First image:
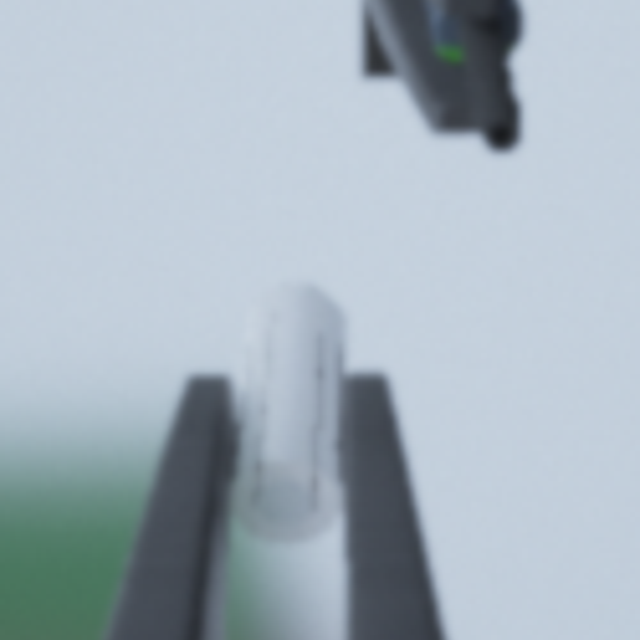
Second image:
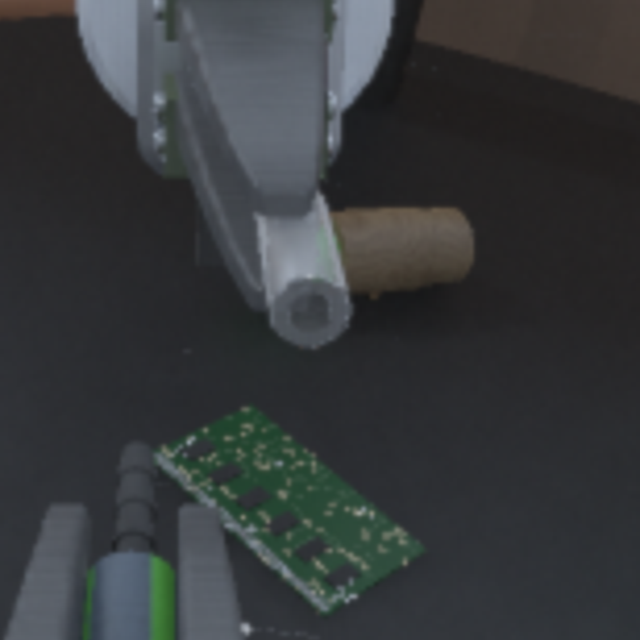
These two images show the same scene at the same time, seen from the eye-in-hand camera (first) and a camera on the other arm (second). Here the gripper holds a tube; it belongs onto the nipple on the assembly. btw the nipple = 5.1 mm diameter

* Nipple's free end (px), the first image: [502, 136]
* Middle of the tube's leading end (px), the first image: [297, 322]
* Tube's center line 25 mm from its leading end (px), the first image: [286, 480]
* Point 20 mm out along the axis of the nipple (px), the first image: [525, 245]
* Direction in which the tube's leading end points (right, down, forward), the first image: [0.01, -0.46, 0.89]
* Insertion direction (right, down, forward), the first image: [-0.01, -0.46, 0.89]
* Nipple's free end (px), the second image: [137, 455]
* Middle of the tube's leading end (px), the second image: [310, 312]
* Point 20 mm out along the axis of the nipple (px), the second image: [141, 375]
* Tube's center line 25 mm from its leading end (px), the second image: [293, 224]
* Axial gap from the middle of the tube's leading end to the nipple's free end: 0.6 mm
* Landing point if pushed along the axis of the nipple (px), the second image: [310, 315]
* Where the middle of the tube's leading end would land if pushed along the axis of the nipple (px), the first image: [297, 319]
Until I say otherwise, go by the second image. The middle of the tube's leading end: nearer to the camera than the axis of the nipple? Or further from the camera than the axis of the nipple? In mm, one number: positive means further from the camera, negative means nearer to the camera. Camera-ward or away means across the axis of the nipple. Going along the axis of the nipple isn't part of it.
-18.8
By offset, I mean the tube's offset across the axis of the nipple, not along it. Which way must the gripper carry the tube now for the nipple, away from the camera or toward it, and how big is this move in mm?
Away from the camera, 18.8 mm.
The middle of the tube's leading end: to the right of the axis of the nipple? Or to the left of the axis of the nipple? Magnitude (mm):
Right, 22.5 mm
